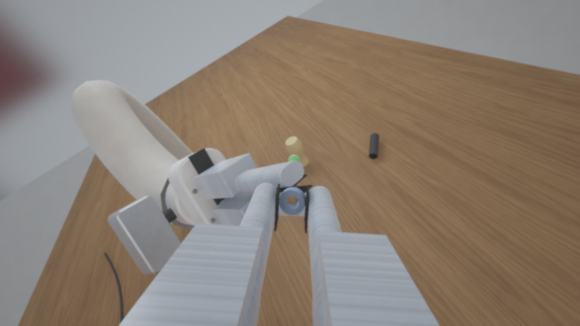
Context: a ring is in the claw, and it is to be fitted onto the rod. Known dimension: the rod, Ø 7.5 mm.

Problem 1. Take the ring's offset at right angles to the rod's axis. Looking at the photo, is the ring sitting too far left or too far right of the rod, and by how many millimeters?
Too far right, 1.4 mm

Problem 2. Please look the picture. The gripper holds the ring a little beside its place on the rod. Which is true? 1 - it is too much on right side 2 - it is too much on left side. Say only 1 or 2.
1

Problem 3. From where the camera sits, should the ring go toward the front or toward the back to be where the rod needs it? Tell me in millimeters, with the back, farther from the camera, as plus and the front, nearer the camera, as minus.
+3.3 mm

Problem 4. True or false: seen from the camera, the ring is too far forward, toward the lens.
True

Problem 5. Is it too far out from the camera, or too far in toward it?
Too far in toward the camera, 3.3 mm.

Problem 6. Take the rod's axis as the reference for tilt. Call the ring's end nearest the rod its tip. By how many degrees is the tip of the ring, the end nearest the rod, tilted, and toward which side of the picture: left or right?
11° to the right
